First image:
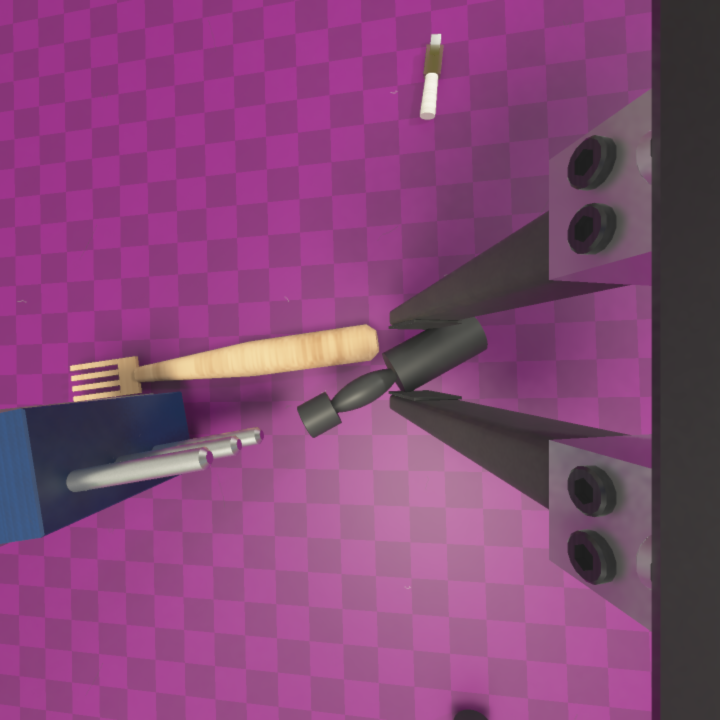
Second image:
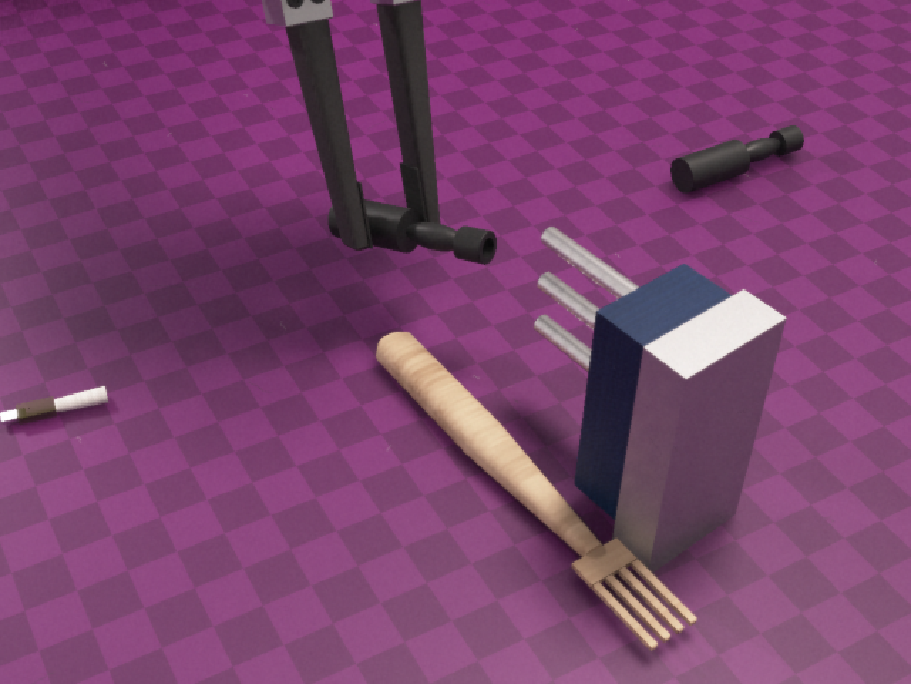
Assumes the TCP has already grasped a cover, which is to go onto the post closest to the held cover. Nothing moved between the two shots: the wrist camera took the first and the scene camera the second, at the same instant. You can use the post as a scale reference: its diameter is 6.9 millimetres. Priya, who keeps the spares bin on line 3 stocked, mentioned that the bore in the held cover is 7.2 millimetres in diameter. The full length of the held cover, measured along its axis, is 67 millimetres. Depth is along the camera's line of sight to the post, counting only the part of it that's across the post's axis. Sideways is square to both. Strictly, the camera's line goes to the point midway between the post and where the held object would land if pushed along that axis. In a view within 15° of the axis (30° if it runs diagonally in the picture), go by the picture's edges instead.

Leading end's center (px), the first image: [305, 422]
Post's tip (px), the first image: [239, 444]
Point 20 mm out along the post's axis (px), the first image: [293, 434]
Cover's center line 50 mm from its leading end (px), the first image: [432, 352]
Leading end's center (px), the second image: [488, 247]
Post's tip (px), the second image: [541, 278]
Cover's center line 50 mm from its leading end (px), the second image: [376, 224]
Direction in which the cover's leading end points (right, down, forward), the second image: [0.82, 0.21, -0.53]
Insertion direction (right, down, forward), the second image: [0.63, 0.52, -0.58]
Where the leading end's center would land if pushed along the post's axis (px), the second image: [534, 282]
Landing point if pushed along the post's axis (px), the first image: [238, 434]
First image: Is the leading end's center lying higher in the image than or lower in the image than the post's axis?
Higher
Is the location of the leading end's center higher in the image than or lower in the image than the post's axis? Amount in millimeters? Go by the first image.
Higher, 3 mm
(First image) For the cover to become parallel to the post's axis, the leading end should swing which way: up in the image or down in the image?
Up
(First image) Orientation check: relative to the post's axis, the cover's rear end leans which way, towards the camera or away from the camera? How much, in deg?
Away, 11°
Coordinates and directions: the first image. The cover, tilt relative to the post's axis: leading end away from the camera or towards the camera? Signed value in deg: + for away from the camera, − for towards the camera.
-11
